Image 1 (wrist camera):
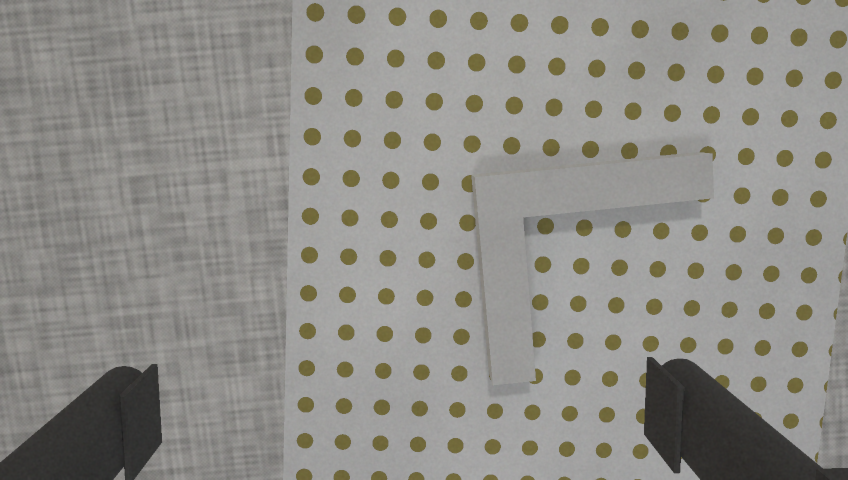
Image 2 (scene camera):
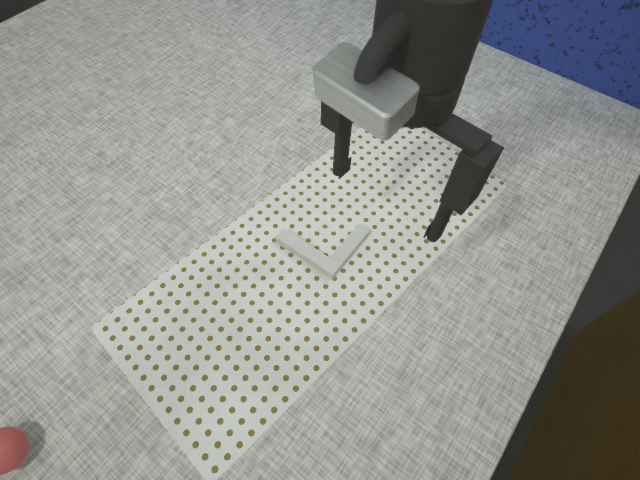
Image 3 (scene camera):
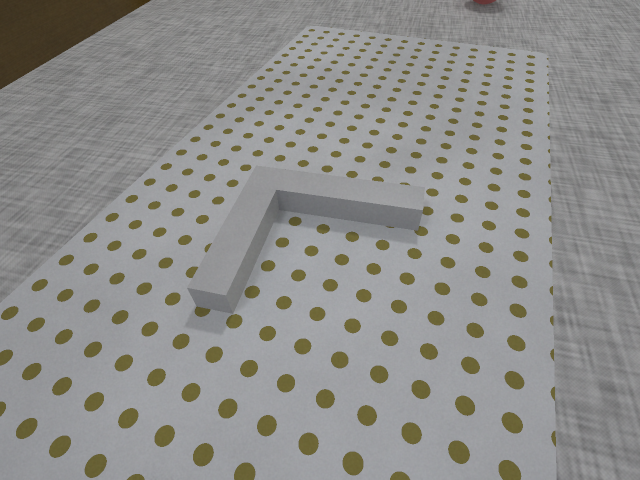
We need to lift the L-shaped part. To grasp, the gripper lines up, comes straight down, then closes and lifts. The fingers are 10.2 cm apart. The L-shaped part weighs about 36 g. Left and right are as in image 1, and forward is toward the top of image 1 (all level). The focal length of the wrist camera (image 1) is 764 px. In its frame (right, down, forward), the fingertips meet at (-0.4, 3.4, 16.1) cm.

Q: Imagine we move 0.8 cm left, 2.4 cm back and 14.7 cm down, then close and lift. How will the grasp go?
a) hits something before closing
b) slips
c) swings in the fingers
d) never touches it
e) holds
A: a

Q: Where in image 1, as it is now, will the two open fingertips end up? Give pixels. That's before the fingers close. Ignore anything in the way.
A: (257, 328) and (509, 325)

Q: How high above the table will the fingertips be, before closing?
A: 0.6 cm
